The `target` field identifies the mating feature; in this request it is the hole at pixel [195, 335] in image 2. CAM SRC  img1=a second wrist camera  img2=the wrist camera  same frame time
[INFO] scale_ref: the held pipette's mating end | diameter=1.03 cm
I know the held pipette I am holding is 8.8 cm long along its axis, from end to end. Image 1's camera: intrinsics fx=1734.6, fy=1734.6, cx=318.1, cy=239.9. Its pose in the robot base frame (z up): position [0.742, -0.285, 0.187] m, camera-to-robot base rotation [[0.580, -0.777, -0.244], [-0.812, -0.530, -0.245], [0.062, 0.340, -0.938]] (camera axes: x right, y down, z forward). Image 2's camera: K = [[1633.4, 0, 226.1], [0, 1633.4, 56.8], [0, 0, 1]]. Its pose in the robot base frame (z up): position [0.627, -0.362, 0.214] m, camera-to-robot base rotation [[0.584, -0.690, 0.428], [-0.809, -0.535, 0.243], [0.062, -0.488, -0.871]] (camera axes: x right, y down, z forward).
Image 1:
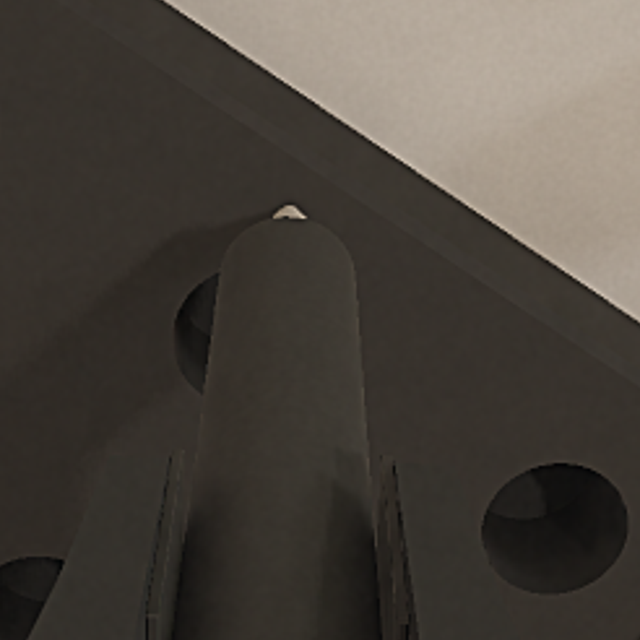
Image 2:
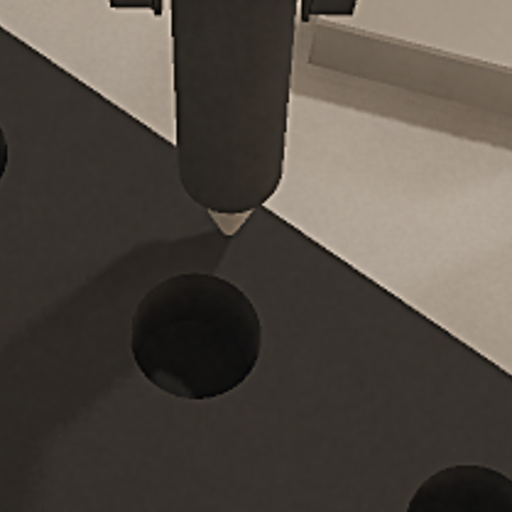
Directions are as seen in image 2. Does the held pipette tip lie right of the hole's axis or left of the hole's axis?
Right
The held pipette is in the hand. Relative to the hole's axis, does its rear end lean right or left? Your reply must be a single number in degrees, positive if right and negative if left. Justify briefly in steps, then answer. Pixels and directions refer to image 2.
Tip at (229,227)
50 mm back along its center line: (233,25)
If it were straight, that would be at (260,26)
The difference has a component of 27.6 px left
At about 10.09 px/mm, that's 27.6 / 10.09 = 2.7 mm
Its rear end leans asin(2.7 / 50) = 3° that way, so its tip points right
Final answer: -3
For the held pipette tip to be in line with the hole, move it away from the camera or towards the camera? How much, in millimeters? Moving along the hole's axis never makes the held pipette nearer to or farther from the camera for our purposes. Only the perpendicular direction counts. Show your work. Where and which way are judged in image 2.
Image 2: tip at (229,227), hole at (195,335)
Image 1: tip at (289,215), hole at (251,339)
Let g be the gap along the axis, d the offset away from image 2's camera, and s the offset to the right in image 2
s ≈ 2.1 mm
In image 2 it looks 13.8 mm out along the axis: 0.34 g + 0.94 d - 0.01 s = 13.8
In image 1 it looks -12.0 mm out along the axis: 0.39 g - 0.91 d + 0.16 s = -12.0
Solving: g = 1.5 mm, d = 14.2 mm
Final answer: 14.2 mm towards
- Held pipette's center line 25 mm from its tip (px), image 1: (286,310)
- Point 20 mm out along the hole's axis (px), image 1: (256,424)
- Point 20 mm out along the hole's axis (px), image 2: (204,274)
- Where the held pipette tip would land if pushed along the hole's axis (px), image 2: (228,231)
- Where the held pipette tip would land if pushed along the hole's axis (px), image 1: (288,211)
